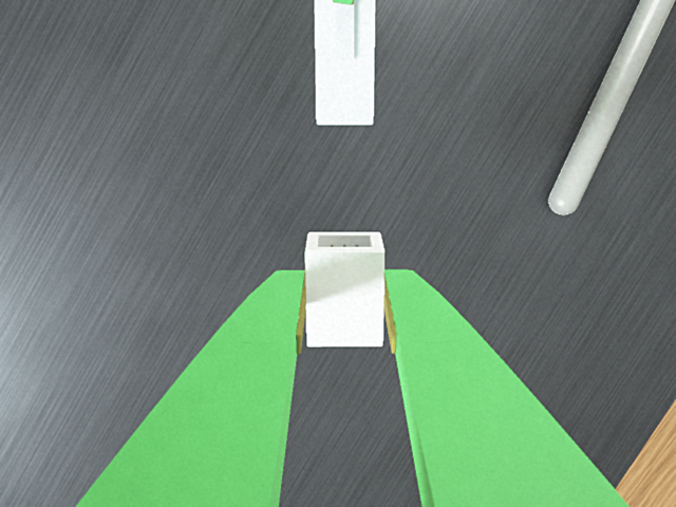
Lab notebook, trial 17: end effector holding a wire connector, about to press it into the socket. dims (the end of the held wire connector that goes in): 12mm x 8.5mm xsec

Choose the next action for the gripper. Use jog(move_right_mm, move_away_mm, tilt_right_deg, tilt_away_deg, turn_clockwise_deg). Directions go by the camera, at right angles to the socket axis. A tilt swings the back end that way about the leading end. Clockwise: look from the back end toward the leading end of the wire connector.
jog(0.0, 0.0, 0, 0, 0)
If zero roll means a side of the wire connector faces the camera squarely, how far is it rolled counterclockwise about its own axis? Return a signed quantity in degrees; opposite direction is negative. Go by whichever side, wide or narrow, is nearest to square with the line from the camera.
1
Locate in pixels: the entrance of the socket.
(344, 240)
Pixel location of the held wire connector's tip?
(344, 122)
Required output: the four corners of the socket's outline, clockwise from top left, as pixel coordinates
(318, 235), (370, 235), (372, 246), (317, 247)
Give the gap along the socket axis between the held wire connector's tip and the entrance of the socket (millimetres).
27.4
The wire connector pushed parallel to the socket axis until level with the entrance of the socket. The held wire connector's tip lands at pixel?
(344, 240)
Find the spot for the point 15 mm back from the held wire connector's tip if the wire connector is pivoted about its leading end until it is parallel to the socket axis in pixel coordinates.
(344, 50)
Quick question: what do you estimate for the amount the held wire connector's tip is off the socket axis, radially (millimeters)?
0.0
